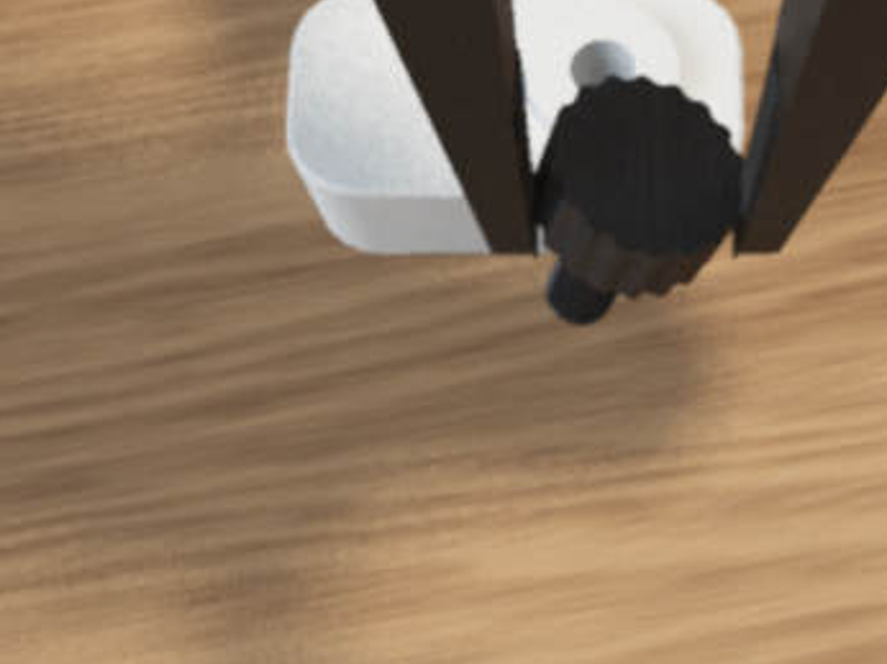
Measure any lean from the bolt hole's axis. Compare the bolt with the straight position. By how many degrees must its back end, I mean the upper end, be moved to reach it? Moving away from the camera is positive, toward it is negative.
-5°
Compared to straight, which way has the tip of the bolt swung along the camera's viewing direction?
Toward the camera
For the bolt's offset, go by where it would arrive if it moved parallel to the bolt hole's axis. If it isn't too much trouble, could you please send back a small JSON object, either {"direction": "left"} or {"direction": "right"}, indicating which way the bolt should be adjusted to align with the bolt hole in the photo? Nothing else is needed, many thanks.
{"direction": "right"}
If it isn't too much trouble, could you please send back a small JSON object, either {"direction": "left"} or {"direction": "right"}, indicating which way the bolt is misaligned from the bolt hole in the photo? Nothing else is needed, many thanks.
{"direction": "left"}
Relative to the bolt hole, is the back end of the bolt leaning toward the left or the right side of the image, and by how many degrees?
Toward the right side, 16 degrees
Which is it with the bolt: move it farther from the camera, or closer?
Move it farther from the camera, 40.8 mm.
